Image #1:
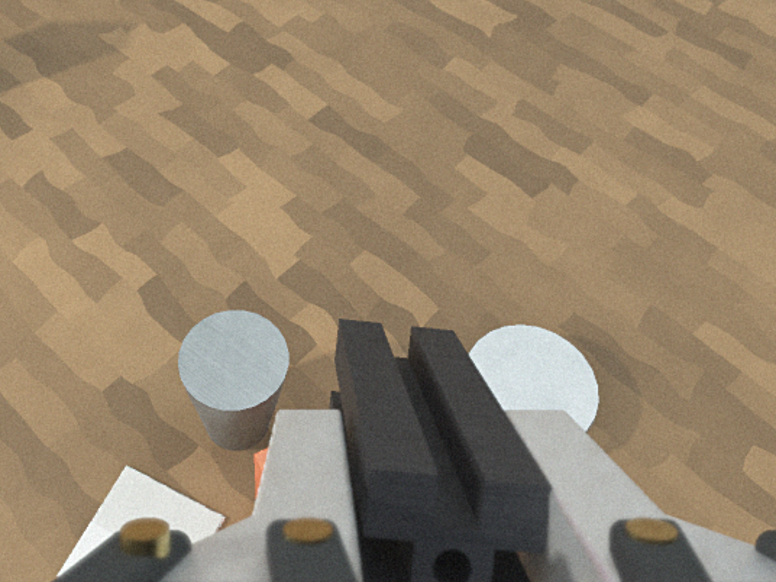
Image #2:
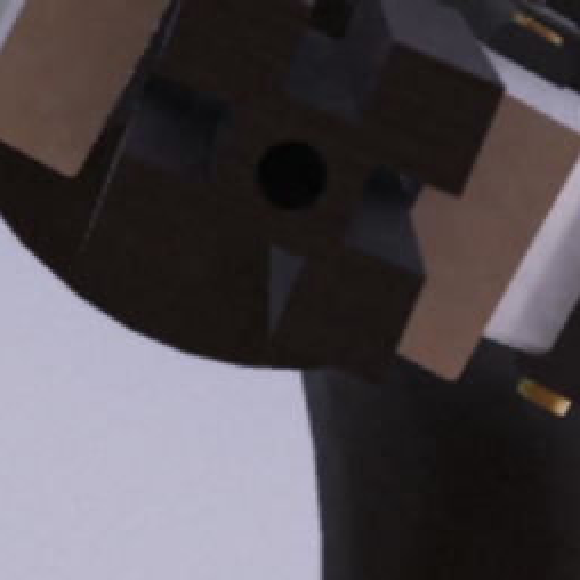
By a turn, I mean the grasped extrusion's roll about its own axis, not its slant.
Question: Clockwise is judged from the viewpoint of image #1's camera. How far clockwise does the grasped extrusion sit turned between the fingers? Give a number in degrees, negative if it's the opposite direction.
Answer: 6
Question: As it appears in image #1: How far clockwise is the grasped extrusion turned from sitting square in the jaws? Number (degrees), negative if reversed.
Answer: 6
